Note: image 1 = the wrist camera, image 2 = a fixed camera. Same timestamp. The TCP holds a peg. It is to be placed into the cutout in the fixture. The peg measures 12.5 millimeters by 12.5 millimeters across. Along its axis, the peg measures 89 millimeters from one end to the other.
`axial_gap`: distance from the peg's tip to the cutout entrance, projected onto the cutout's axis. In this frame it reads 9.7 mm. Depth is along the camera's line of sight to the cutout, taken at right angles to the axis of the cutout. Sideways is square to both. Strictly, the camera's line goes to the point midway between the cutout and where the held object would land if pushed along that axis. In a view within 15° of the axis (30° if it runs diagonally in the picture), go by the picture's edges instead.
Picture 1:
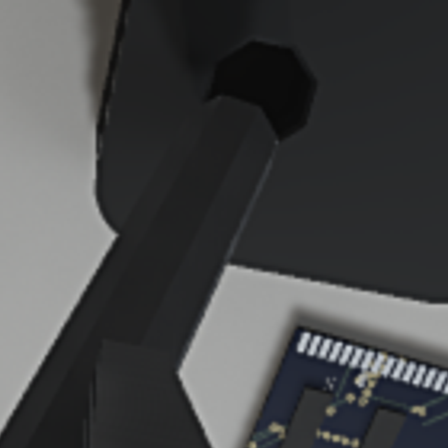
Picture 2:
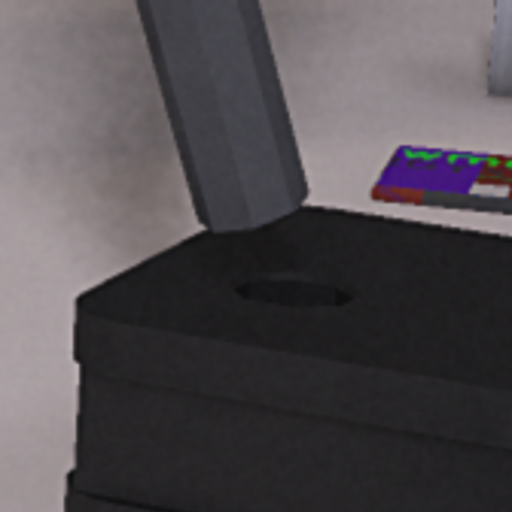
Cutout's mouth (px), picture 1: [259, 93]
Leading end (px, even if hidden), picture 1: [230, 140]
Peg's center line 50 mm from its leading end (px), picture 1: [124, 344]
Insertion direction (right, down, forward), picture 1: [0.00, -0.49, 0.87]
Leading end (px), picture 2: [254, 211]
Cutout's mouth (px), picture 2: [293, 289]
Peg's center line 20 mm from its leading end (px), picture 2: [210, 50]
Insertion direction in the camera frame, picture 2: [-0.05, 0.90, 0.43]
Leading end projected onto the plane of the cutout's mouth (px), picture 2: [248, 292]
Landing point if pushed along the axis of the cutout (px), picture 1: [224, 120]
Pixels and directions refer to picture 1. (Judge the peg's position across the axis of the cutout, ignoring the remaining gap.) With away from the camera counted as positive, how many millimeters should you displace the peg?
-1.8 mm
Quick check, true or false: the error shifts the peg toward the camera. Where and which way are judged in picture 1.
False
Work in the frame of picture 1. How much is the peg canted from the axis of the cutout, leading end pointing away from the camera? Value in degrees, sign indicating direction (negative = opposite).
-3
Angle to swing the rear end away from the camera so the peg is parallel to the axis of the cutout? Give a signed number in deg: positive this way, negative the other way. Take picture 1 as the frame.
-3
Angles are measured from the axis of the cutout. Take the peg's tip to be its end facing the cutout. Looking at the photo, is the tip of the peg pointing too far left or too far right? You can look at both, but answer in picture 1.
It's pointing too far right.
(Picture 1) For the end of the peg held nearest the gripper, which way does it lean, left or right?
left
